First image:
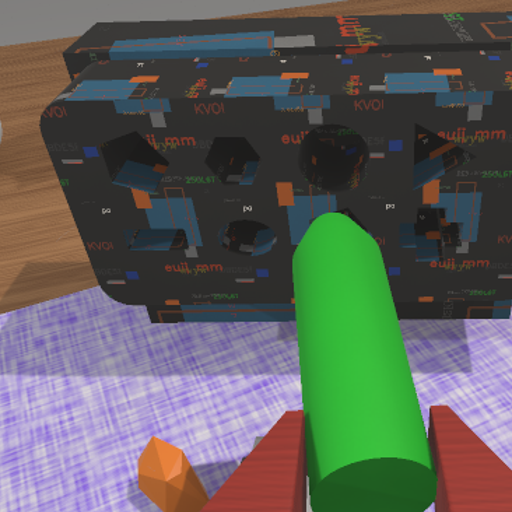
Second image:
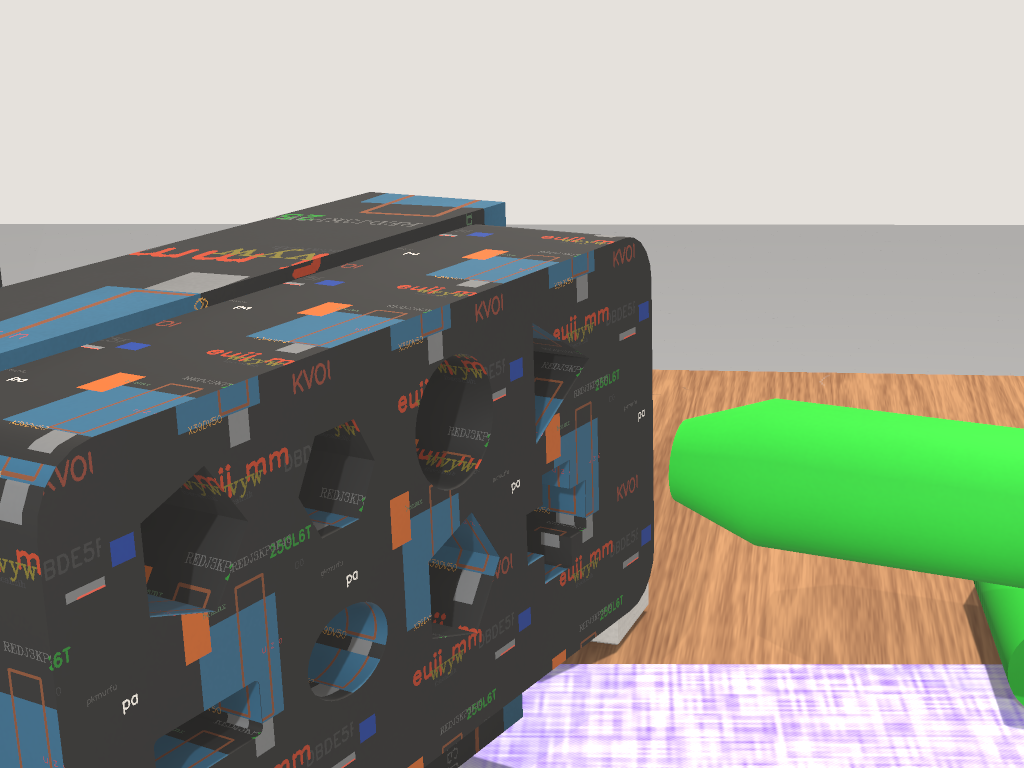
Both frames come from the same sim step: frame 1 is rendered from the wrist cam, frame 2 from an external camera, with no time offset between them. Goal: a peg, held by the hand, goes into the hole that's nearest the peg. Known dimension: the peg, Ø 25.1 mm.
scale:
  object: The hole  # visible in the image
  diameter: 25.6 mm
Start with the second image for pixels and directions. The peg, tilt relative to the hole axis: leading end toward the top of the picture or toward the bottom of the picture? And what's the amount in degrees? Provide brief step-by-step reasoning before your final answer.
Leading end at (682, 460)
50 mm back along its center line: (980, 502)
If it were straight, that would be at (970, 506)
The difference has a component of 5.9 px toward the top of the picture
At about 6.33 px/mm, that's 5.9 / 6.33 = 0.9 mm
Its back end leans asin(0.9 / 50) = 1° that way, so its leading end points toward the bottom of the picture
Answer: 1° down
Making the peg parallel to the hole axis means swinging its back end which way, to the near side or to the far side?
near side
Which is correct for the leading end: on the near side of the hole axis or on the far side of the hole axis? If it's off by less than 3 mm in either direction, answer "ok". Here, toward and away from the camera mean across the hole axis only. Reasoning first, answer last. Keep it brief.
The second image: leading end at (682, 460), hole at (455, 422)
The first image: leading end at (332, 233), hole at (333, 159)
Let g be the gap along the axis, d the offset away from the second image's camera, and s the offset downward in the second image
s ≈ 0.3 mm
In the second image it looks 39.5 mm out along the axis: 0.84 g + 0.55 d = 39.5
In the first image it looks 1.8 mm across the axis (right is positive): 0.98 d - 0.21 s = 1.8
Solving: g = 45.8 mm, d = 1.9 mm
Answer: ok
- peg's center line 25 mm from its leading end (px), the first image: (340, 285)
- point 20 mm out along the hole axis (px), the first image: (330, 187)
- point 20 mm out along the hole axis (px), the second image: (547, 437)
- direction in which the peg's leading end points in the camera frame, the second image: [-0.91, -0.12, 0.39]
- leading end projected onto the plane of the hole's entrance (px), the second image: (461, 424)
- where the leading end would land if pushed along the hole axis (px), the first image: (338, 162)
